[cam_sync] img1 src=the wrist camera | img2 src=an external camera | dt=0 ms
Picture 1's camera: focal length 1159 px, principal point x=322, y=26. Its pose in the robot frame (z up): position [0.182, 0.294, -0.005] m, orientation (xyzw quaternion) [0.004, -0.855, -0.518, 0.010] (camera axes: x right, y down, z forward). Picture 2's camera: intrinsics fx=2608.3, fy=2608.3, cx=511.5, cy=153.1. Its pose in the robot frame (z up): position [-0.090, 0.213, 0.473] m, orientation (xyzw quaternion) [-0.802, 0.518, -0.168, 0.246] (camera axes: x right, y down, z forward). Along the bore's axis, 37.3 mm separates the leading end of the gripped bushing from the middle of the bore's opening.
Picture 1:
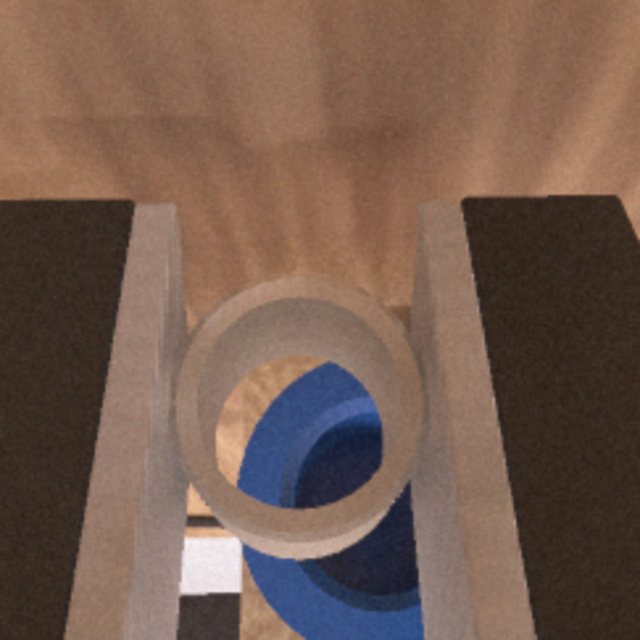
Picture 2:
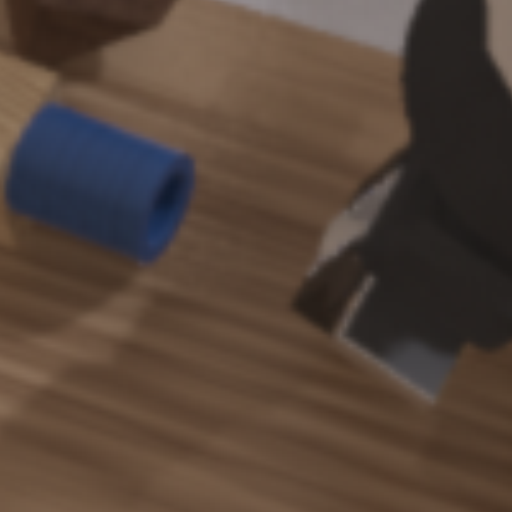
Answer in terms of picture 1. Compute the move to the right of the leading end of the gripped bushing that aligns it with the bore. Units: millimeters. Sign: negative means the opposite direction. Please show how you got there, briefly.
Leading end at x=299, y=440, bore at x=380, y=499
Gap along the axis ≈ 37.3 mm
Pushed straight in, it lands at x=300, y=500
Its miss has a component of 80.4 px to the left
Scale that way ≈ 11.01 px/mm
Offset = 80.4 / 11.01 = 7.3 mm
Answer: 7.3
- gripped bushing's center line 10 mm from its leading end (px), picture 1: x=299, y=413
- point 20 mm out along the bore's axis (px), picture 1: x=396, y=472
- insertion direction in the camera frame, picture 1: [-0.02, 0.46, 0.89]
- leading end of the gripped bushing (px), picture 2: x=331, y=242
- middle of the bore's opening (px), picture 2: x=167, y=209
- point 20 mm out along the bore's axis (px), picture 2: x=246, y=240
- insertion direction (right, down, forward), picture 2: [-0.91, -0.34, 0.22]
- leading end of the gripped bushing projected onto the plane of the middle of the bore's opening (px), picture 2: x=182, y=184
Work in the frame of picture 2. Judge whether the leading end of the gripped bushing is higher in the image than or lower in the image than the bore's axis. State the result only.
higher
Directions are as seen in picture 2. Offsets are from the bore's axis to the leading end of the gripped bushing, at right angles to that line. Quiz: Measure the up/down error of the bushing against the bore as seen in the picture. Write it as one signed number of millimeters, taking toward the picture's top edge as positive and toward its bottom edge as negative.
+6.4 mm
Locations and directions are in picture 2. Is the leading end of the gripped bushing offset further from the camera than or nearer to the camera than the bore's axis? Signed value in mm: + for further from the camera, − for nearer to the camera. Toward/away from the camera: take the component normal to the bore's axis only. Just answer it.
3.5
